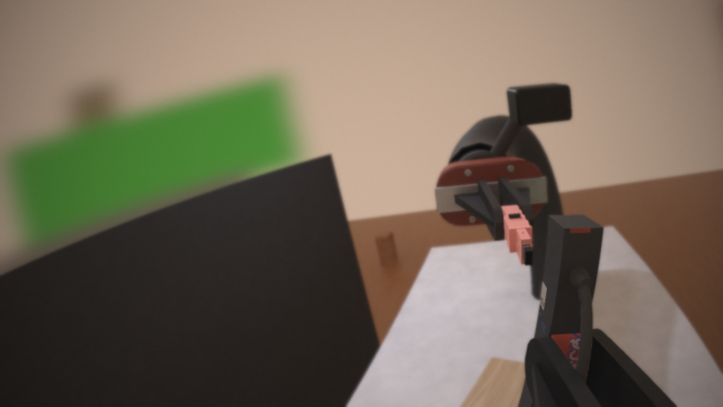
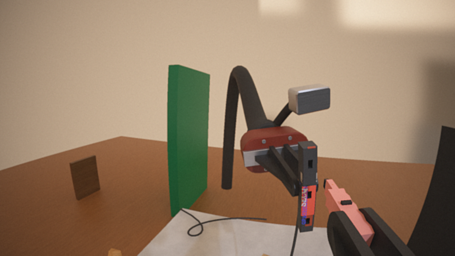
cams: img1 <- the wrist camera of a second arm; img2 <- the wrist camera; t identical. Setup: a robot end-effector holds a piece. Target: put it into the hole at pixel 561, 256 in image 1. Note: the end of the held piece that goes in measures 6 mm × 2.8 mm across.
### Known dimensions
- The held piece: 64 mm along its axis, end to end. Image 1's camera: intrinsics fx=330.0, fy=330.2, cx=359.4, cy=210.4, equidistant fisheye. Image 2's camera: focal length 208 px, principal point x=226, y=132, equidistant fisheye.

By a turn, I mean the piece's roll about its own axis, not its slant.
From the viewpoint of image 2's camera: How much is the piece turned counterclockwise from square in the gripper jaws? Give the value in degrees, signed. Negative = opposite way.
0
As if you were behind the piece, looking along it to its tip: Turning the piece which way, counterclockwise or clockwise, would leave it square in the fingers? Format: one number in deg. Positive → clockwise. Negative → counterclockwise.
0
